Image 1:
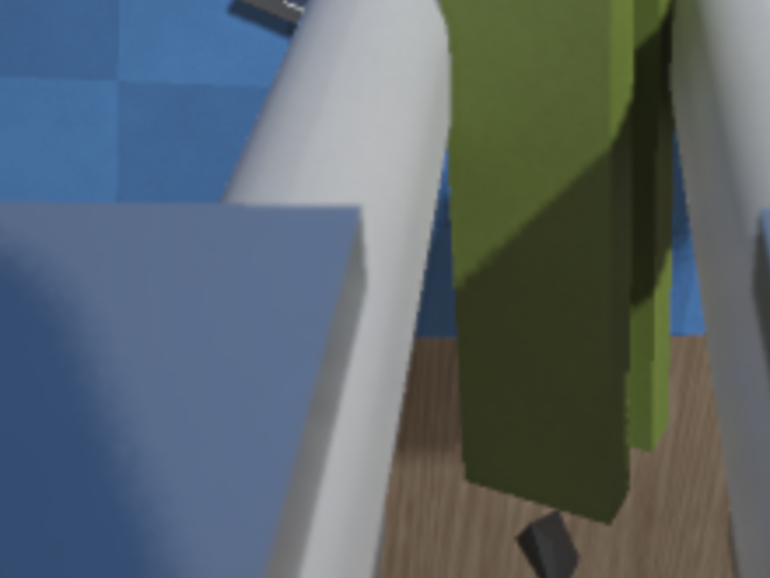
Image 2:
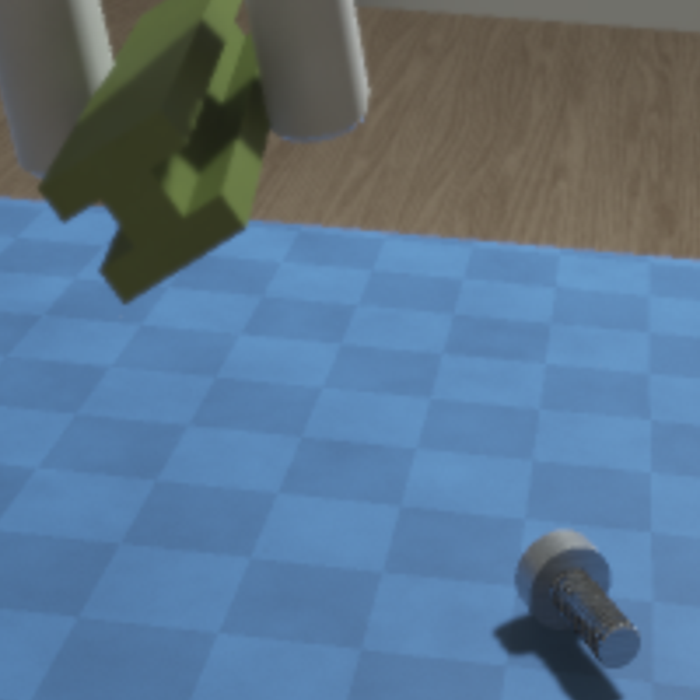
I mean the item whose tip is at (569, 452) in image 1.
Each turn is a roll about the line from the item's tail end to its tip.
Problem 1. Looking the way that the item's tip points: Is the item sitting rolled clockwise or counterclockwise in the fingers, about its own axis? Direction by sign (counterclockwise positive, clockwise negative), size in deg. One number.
-24.4
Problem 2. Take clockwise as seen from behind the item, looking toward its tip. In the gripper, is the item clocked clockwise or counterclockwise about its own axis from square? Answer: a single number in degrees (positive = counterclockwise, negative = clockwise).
-24.4
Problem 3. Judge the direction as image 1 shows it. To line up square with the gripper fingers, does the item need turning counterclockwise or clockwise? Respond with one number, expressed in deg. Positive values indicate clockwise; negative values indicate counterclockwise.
-24.4
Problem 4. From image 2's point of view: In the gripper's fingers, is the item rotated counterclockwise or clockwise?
counterclockwise
